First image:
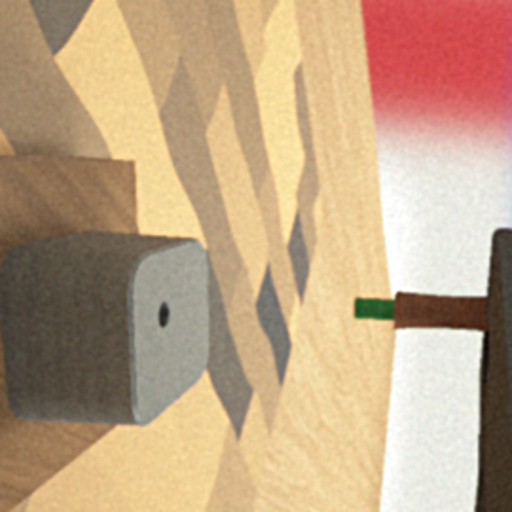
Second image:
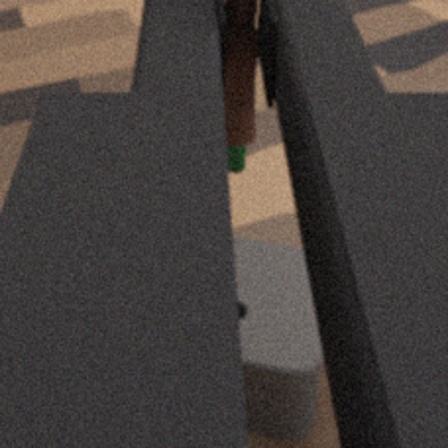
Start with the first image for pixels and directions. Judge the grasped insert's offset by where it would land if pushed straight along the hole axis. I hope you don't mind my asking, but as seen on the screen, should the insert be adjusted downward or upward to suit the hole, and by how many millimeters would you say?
Downward, 3 mm
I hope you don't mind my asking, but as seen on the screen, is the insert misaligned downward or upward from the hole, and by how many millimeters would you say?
Upward, 3 mm
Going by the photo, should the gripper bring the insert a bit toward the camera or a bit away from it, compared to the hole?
A bit toward the camera, 4 mm.
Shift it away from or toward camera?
Toward
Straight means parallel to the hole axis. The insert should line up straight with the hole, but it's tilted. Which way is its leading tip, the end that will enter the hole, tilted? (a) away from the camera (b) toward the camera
b
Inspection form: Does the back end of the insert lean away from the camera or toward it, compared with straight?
The back end leans 3° away from the camera.
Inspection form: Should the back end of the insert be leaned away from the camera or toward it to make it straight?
The back end should be leaned 3° toward the camera.
